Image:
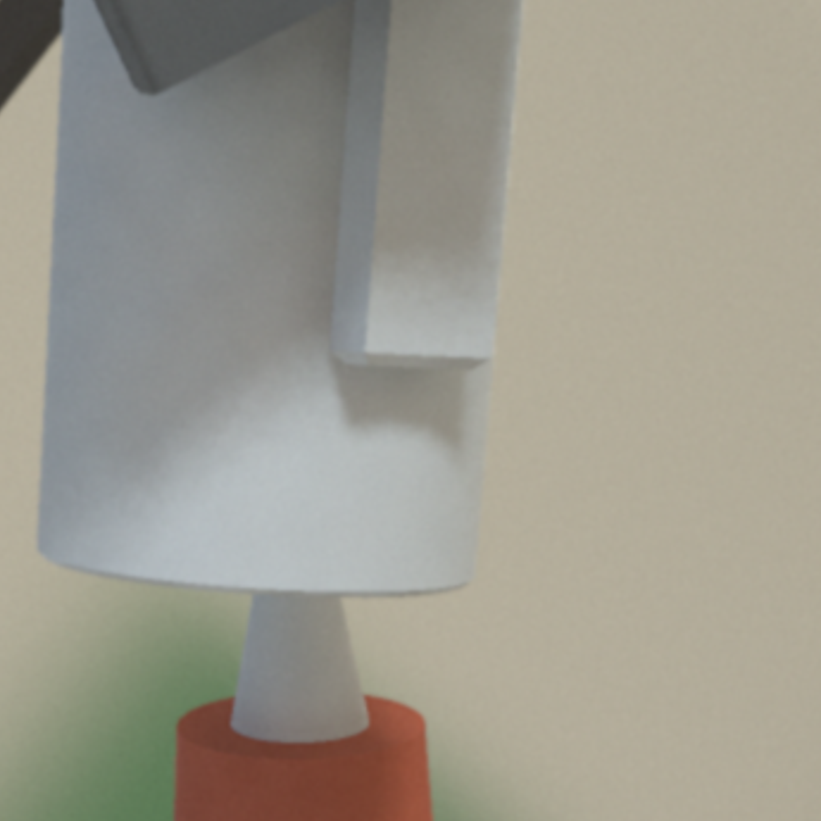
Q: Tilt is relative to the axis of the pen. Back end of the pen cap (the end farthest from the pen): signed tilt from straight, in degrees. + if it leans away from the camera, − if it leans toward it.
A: 4°

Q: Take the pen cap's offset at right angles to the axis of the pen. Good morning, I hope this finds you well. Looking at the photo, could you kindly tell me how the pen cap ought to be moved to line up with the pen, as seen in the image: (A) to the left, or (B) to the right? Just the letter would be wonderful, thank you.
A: B

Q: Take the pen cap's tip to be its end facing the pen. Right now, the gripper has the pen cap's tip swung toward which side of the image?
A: Left

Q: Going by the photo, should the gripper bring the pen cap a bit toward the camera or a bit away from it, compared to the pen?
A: A bit away from the camera, 17 mm.

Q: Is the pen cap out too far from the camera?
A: No
